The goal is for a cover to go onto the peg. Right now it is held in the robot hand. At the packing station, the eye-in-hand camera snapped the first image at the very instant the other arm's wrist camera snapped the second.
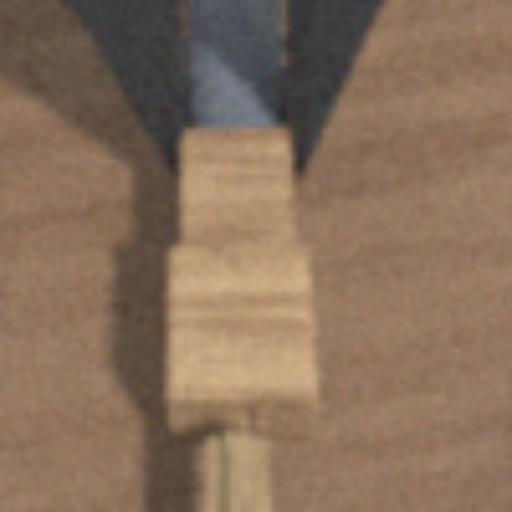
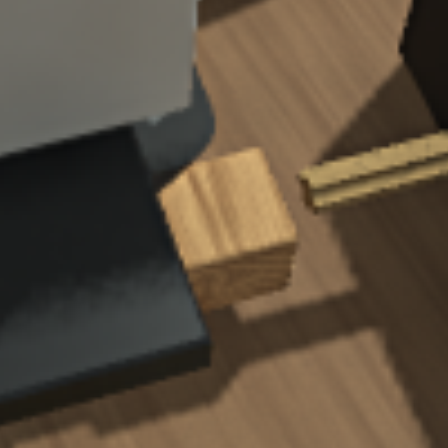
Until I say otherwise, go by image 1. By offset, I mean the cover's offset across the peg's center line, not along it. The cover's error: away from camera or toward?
Away from the camera.
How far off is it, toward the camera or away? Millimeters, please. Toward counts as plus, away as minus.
-6.6 mm
